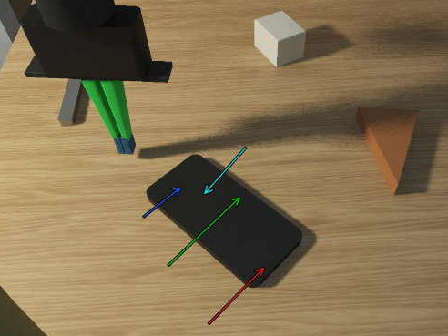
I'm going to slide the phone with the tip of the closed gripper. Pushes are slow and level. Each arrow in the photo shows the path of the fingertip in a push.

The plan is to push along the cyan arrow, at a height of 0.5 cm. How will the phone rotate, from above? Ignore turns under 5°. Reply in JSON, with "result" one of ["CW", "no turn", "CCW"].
{"result": "CCW"}
